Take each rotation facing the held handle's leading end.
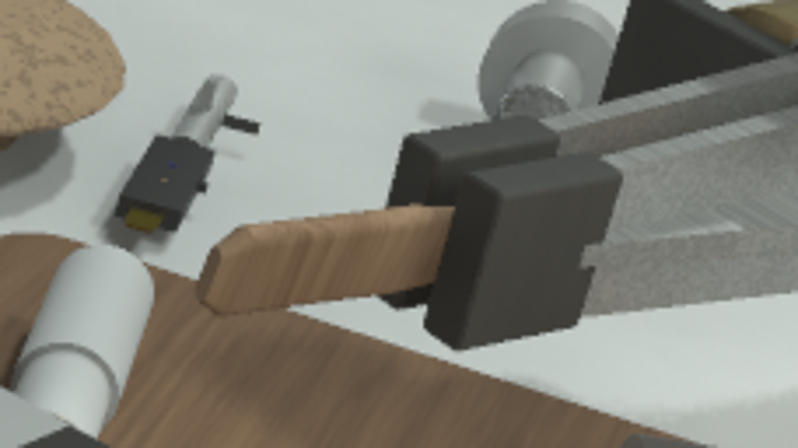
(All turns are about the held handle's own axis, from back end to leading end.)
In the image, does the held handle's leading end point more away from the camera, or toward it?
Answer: Toward
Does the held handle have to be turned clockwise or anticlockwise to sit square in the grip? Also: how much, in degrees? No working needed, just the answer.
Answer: Anticlockwise, 8 degrees
